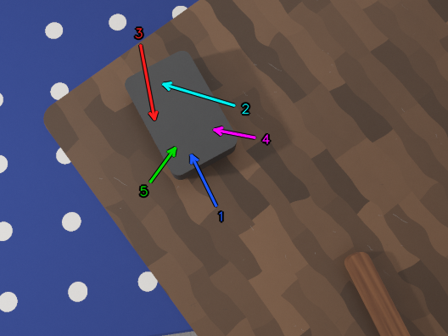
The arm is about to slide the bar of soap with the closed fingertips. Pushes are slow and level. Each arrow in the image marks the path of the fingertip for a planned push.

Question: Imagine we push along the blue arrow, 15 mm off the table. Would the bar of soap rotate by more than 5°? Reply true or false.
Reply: false
